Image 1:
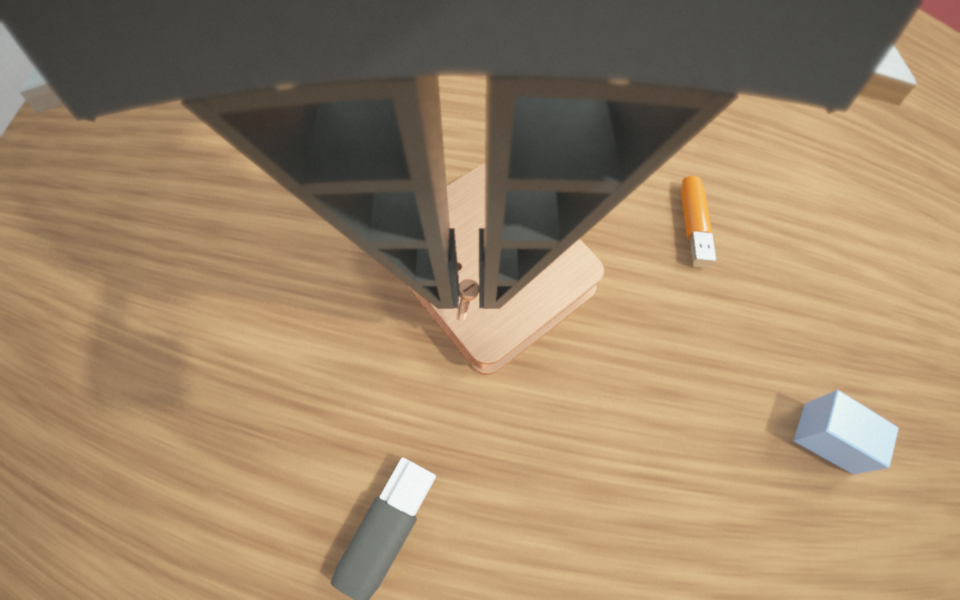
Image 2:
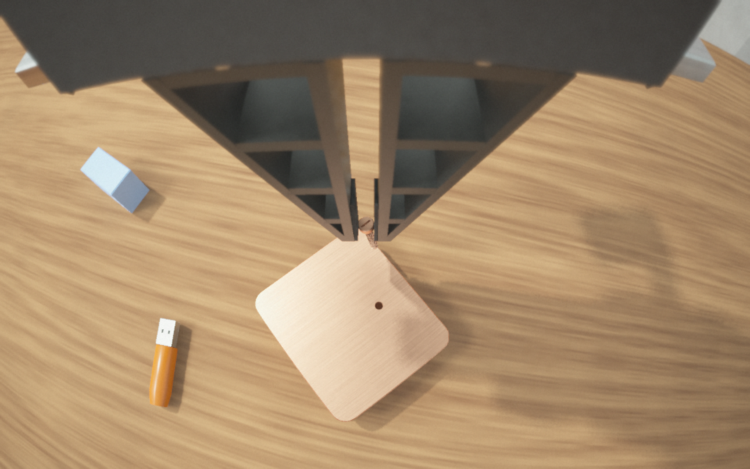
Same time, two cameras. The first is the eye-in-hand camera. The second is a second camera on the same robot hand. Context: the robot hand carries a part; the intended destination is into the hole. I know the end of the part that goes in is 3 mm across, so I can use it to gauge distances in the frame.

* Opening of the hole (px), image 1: (457, 266)
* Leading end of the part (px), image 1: (460, 316)
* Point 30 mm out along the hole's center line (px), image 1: (453, 220)
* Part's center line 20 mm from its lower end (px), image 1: (468, 290)
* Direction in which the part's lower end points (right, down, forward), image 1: [-0.14, 0.38, 0.91]
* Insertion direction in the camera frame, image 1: [0.00, 0.39, 0.92]
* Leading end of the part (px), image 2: (374, 246)
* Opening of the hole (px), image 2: (378, 305)
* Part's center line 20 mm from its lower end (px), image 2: (366, 225)
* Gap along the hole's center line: 9.4 mm
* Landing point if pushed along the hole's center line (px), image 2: (374, 254)
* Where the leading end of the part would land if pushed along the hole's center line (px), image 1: (461, 326)
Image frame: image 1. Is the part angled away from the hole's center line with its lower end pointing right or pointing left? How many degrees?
Left, 8 degrees
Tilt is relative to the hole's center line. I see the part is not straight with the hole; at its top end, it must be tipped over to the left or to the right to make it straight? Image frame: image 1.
It must be tipped to the left.
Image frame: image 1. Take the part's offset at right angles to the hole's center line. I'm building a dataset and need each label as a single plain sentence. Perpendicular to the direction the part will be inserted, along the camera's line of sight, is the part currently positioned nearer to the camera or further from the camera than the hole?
It is positioned nearer to the camera.
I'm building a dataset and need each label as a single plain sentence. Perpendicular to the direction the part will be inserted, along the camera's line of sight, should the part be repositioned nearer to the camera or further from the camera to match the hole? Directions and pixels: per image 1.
It should be repositioned further from the camera.
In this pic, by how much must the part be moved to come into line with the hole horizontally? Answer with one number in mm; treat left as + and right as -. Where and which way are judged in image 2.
-2.1 mm
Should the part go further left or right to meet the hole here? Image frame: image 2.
right
